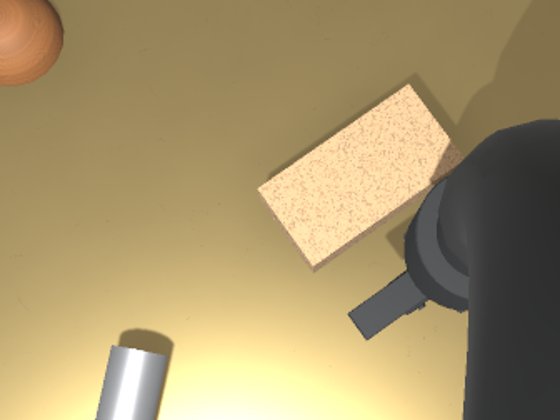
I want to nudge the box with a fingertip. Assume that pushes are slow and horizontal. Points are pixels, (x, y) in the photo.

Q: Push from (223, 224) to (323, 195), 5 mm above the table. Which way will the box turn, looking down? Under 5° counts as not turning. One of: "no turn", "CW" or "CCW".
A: no turn

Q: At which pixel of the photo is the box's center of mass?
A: (360, 180)

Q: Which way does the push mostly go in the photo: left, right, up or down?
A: right
